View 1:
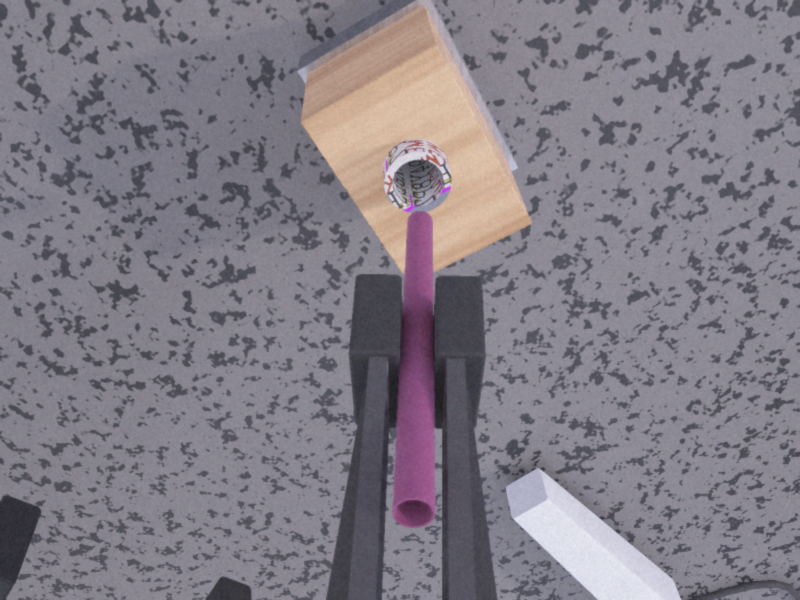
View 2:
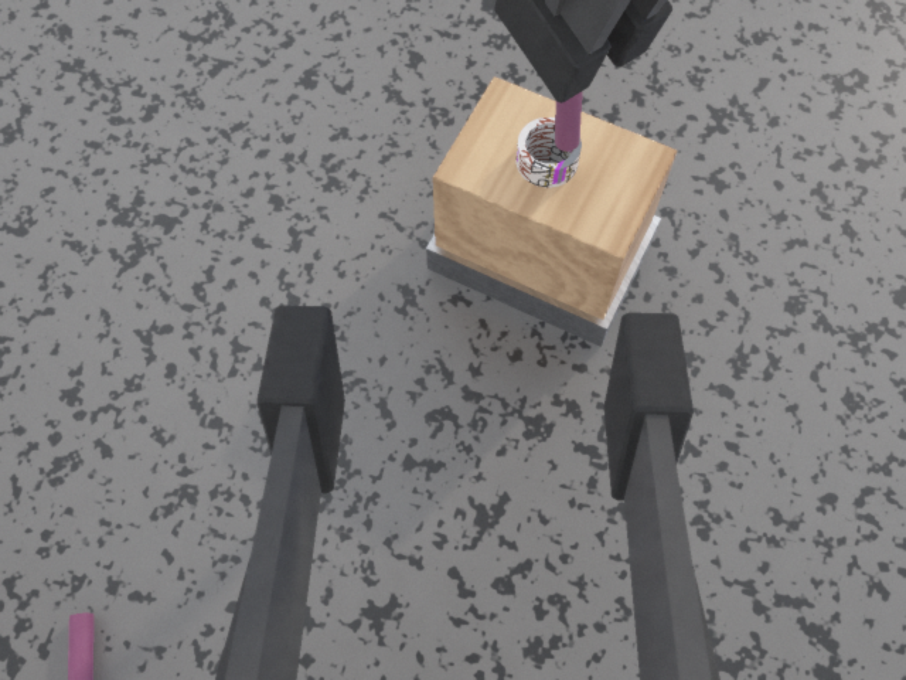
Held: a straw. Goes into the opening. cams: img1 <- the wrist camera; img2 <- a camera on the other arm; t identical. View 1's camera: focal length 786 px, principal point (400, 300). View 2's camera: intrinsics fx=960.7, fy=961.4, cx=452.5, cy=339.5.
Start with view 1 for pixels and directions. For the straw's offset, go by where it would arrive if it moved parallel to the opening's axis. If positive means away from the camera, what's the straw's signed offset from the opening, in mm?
+6.0 mm
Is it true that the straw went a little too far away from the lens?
Yes
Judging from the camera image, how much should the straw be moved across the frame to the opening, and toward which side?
1.0 mm toward the right
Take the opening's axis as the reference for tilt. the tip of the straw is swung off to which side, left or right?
right
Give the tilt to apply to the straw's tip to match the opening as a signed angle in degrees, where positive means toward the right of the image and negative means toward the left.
-4°
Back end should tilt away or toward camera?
away
